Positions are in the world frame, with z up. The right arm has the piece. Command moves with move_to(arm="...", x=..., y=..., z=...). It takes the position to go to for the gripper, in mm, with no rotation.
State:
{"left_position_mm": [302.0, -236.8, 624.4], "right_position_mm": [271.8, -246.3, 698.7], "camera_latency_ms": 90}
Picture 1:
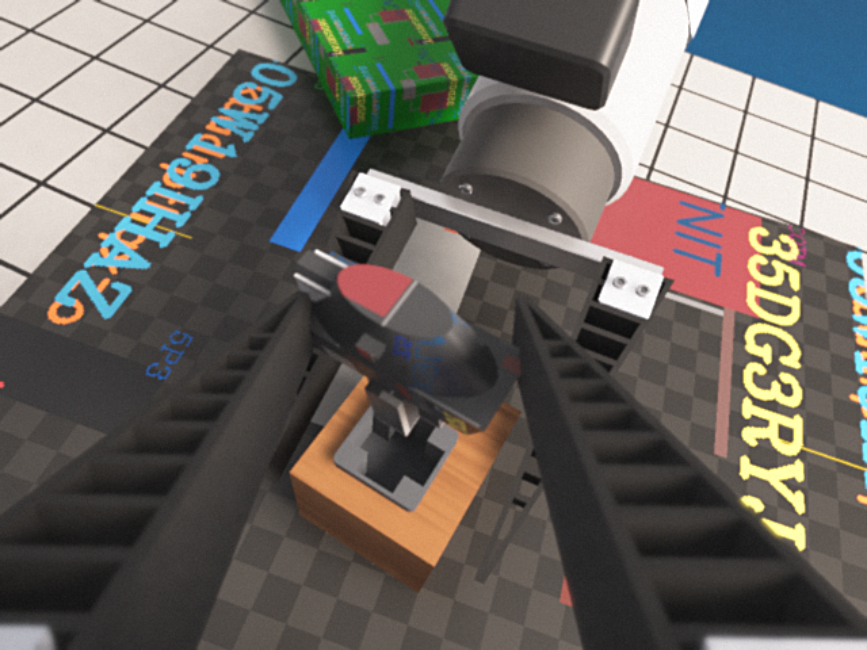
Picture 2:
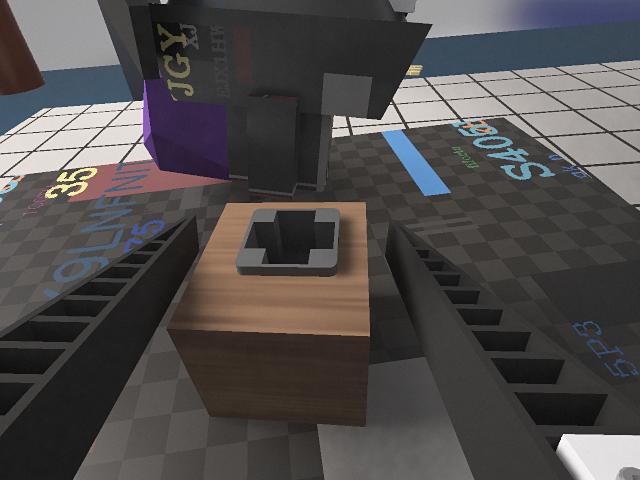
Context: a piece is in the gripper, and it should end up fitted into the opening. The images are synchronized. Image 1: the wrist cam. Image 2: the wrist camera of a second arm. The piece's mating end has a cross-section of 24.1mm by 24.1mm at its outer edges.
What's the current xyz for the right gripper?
[271.8, -246.3, 698.7]
